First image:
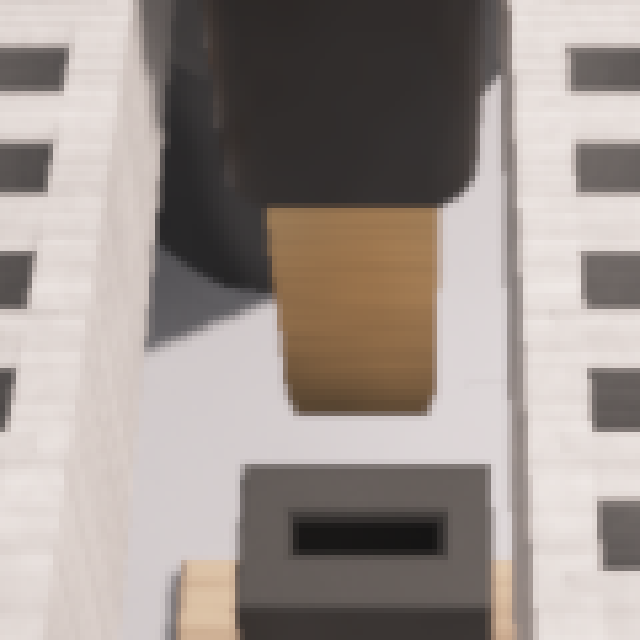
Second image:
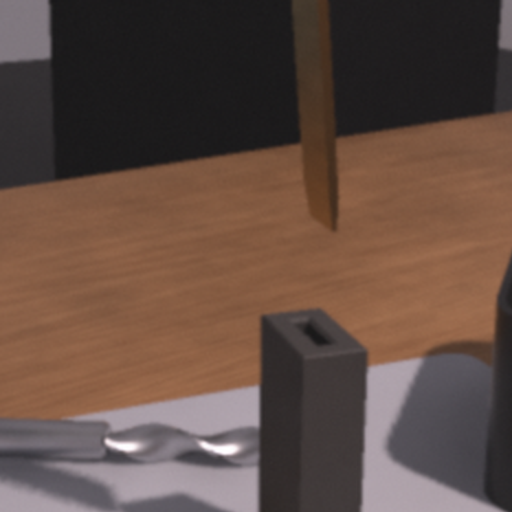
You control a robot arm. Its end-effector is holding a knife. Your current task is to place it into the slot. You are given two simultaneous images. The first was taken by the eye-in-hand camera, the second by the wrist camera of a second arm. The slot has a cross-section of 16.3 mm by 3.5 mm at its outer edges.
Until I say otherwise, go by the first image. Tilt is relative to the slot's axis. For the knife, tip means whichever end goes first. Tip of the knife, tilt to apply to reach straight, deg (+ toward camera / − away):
5°

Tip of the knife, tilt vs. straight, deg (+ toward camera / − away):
-5°

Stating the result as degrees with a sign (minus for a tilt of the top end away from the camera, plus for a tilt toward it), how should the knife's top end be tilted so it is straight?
-5°

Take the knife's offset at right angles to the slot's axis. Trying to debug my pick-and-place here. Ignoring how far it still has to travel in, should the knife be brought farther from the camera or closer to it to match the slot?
Closer

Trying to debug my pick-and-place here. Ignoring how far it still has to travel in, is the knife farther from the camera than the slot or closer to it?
Farther
